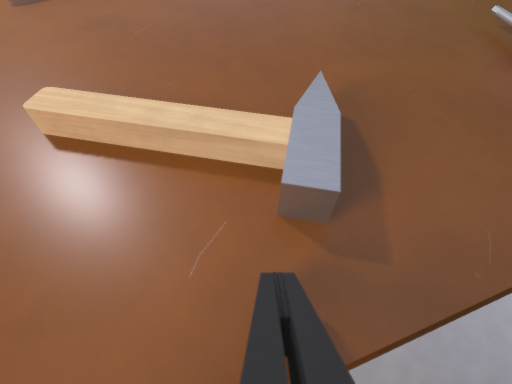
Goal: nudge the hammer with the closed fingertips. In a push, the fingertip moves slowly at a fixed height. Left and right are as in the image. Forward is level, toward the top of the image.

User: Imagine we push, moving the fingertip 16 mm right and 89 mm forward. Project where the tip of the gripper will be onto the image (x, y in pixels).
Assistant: (296, 139)

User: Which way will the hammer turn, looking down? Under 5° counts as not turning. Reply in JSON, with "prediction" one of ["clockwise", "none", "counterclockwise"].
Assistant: {"prediction": "none"}
